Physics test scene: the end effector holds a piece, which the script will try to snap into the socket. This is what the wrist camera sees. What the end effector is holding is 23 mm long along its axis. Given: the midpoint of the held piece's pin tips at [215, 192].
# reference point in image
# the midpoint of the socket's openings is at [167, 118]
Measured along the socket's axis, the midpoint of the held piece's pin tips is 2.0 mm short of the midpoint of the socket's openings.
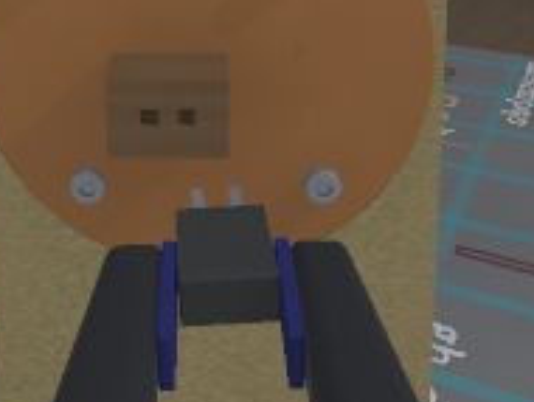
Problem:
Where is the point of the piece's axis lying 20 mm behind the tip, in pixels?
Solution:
[227, 284]
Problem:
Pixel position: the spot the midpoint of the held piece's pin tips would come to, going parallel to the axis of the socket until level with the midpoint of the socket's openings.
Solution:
[215, 185]
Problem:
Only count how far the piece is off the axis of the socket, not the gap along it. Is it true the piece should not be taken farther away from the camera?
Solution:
Yes
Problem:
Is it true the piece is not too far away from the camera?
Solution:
No
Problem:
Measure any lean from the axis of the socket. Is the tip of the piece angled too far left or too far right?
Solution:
Too far left
